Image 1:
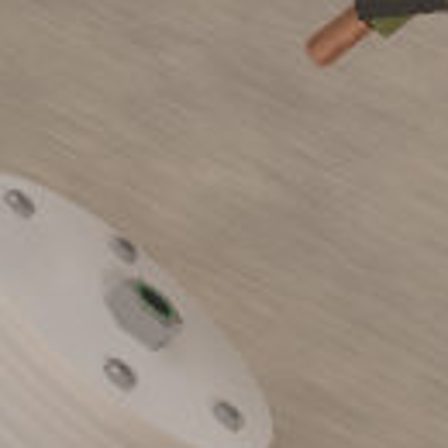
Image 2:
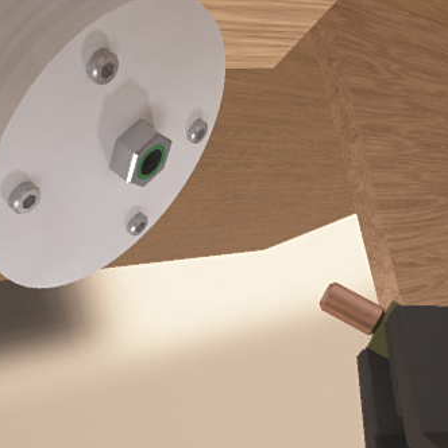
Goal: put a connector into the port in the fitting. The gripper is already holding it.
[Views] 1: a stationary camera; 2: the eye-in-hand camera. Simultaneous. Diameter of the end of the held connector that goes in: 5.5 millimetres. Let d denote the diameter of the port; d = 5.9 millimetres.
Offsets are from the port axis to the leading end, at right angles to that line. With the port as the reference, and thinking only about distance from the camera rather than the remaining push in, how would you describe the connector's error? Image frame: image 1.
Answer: Further from the camera than the target

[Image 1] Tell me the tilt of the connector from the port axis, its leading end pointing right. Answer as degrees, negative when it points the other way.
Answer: -10

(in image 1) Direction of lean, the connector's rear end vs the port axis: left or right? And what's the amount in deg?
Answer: 10° right

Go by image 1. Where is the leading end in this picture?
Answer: (312, 57)

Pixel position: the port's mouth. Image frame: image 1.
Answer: (154, 301)

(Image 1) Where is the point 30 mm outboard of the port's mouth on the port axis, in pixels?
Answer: (279, 161)

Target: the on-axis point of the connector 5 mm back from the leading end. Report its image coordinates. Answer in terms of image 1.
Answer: (337, 38)

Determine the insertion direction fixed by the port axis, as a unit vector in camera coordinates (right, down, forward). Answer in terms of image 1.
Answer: [-0.64, 0.74, 0.20]

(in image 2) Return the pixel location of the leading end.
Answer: (324, 293)

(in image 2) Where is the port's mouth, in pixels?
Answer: (151, 162)

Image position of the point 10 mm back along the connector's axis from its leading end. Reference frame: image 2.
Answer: (375, 321)

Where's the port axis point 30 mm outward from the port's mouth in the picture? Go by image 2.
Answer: (272, 255)

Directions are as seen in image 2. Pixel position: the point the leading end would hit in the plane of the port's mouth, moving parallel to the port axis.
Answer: (128, 143)

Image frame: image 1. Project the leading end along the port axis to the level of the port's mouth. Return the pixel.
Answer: (133, 260)

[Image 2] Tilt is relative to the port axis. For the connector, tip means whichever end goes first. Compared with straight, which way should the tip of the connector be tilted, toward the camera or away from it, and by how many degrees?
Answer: Away from the camera, 5°

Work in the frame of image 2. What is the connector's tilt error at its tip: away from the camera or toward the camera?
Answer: The tip is off by 5° toward the camera.
